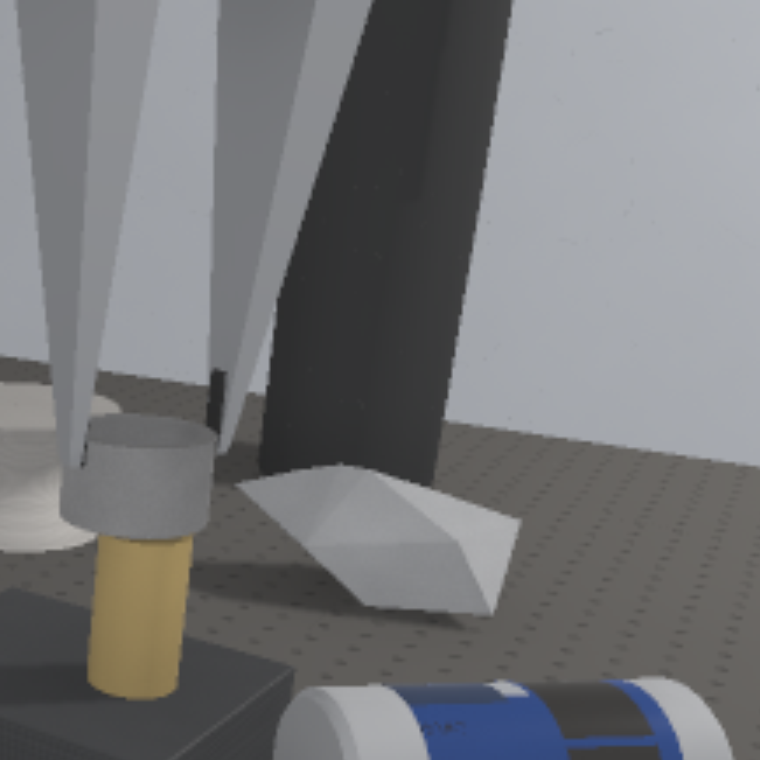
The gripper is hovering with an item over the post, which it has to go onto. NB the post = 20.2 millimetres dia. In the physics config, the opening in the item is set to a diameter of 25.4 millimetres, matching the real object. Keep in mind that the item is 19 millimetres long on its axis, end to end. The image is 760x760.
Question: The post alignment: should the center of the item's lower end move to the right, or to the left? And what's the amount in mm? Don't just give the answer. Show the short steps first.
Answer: Bottom at [132, 517], post at [146, 530]
Gap along the axis ≈ 3.3 mm
Pushed straight on, it lands at [130, 531]
Its miss has a component of 15.3 px to the left
Scale that way ≈ 4.68 px/mm
Offset = 15.3 / 4.68 = 3.3 mm
Answer: 3.3 mm right

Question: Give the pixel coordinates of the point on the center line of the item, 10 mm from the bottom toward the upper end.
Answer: [136, 472]

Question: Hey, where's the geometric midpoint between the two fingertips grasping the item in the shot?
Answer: [145, 458]

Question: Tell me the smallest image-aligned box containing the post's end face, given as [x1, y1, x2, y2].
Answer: [100, 516, 193, 544]

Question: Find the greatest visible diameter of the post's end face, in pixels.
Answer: 94

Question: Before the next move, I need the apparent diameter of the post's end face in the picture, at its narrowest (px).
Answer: 28

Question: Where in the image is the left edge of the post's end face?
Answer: [99, 525]

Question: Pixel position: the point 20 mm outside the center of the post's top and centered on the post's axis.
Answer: [155, 441]

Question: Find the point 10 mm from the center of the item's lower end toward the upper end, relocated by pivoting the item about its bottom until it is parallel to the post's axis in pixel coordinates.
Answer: [136, 472]

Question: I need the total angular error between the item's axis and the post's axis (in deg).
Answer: 1
